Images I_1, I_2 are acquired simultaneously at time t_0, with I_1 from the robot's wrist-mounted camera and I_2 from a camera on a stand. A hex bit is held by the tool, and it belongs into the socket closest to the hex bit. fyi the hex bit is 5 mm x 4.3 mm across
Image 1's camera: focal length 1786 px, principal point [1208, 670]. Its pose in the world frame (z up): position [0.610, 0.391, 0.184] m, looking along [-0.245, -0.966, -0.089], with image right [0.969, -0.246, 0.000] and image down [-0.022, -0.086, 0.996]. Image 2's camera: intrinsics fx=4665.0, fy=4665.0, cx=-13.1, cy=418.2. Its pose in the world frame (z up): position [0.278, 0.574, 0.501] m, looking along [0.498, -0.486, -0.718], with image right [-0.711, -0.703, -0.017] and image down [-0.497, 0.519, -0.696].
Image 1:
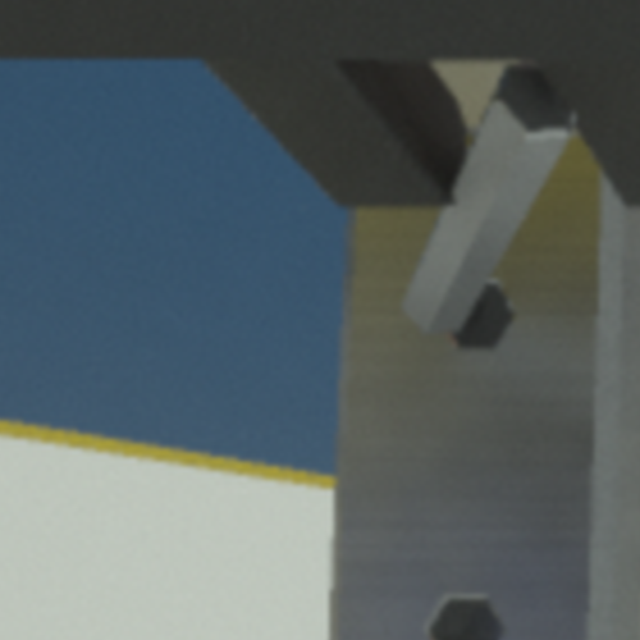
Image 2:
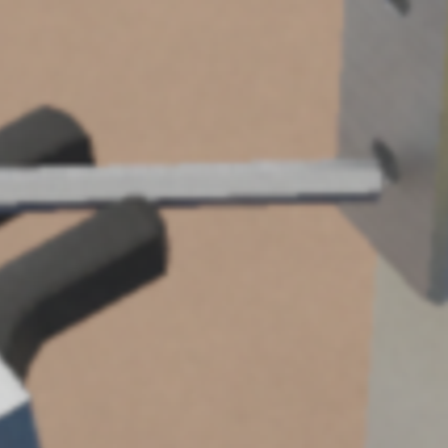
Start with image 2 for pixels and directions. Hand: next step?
Swing the hex bit's back end 21° down in the image and 21° toward the camera, pivoting on its tip. Roll it 15° clockwise, as seen from its back end. Shift the hex bit 1.8 mm up in the image and 1.5 mm away from the camera. Then slide it straight in.
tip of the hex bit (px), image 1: [435, 305]
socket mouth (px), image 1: [476, 314]
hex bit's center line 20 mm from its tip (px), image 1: [474, 228]
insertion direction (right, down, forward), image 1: [-0.01, 0.09, 1.00]
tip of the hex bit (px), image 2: [381, 180]
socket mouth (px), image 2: [384, 161]
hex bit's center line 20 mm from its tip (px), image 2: [202, 185]
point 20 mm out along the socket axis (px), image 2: [234, 225]
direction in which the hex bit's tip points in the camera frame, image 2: [1.00, -0.03, -0.01]
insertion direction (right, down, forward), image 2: [0.86, -0.37, 0.34]
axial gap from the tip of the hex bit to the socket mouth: 2.0 mm
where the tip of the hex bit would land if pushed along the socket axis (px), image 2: [396, 174]
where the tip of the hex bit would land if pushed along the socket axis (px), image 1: [446, 313]
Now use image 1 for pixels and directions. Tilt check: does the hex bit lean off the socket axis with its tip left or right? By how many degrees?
left, 30°
